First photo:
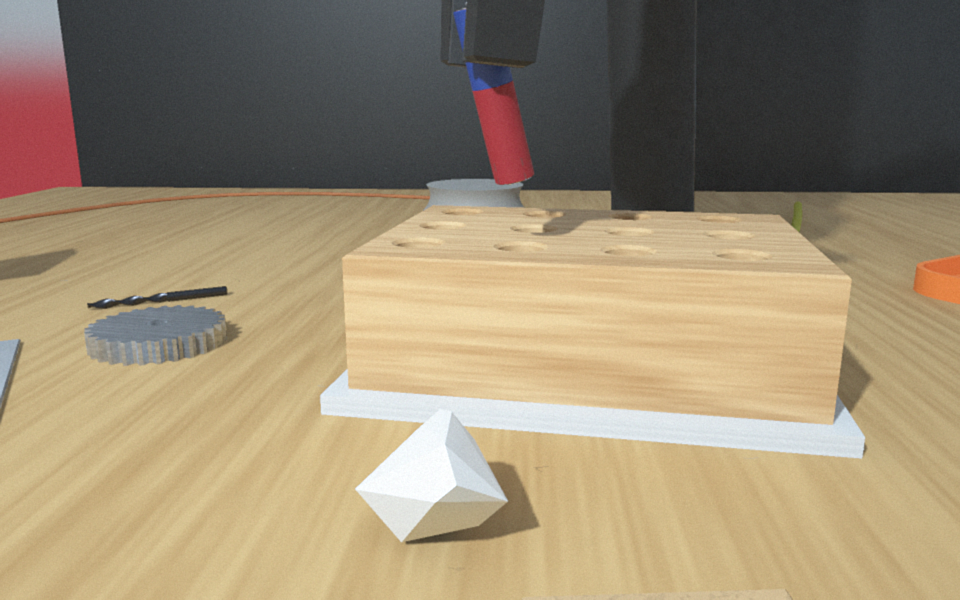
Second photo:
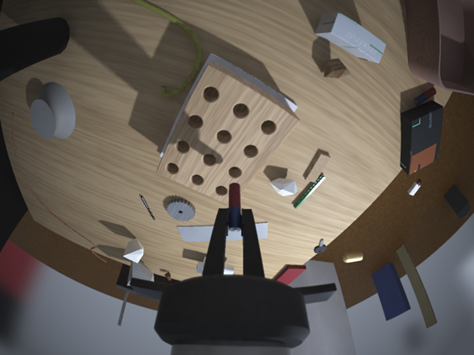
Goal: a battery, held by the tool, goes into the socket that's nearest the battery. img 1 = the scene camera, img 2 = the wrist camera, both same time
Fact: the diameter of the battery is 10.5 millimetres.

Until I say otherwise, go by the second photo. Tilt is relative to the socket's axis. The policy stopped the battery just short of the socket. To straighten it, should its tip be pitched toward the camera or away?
Its tip should be pitched away from the camera.
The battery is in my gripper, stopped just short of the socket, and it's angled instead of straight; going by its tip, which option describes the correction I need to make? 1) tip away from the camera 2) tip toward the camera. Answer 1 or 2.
1
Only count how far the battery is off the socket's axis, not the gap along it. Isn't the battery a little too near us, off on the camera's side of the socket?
No
